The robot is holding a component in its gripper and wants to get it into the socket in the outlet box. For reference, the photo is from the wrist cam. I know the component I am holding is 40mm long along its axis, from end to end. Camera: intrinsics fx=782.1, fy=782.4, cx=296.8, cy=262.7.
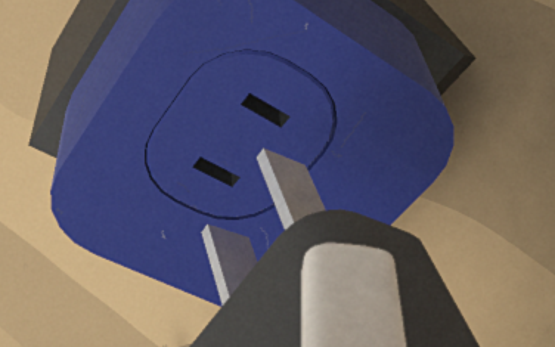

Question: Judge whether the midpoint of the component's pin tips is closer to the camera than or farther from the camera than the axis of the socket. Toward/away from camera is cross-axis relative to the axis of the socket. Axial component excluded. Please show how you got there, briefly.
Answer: Leading end at (251, 197), socket at (240, 142)
Gap along the axis ≈ 18.8 mm
Pushed straight in, it lands at (243, 113)
Its miss has a component of 28.1 px closer to the camera
Scale that way ≈ 5.92 px/mm
Offset = 28.1 / 5.92 = 4.7 mm
Final answer: closer
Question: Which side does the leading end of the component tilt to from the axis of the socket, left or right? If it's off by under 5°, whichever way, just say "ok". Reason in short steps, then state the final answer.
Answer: Leading end at (251, 197)
20 mm back along its center line: (296, 318)
If it were straight, that would be at (264, 316)
The difference has a component of 32.0 px right
At about 9.46 px/mm, that's 32.0 / 9.46 = 3.4 mm
Its rear end leans asin(3.4 / 20) = 10° that way, so its leading end points left
Final answer: left
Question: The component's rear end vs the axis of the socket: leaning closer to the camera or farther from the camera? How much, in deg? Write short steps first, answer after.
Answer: If it were straight, the component would be seen about 39° from end-on
It's seen about 43° from end-on
Its rear end leans 43 - 39 = 4° farther from the camera, so its leading end points closer to the camera
Final answer: 4° farther
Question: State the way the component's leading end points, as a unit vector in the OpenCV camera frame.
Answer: [-0.27, -0.70, 0.66]
